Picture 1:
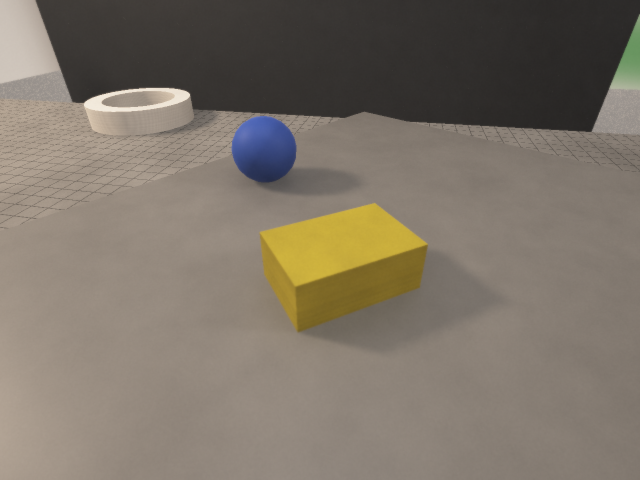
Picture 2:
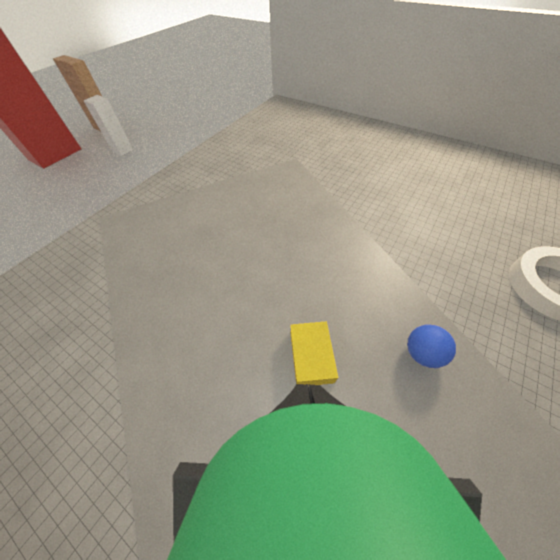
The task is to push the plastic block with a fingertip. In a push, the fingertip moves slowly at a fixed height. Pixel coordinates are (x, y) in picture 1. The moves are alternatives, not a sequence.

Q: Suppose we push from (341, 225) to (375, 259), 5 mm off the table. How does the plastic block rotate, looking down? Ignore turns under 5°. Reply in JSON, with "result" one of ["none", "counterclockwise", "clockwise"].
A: {"result": "clockwise"}

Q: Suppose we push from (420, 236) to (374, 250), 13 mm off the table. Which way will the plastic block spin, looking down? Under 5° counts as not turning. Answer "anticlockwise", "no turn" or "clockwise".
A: no turn

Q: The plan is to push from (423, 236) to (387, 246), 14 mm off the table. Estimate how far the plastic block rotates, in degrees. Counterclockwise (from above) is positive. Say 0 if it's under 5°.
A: 0
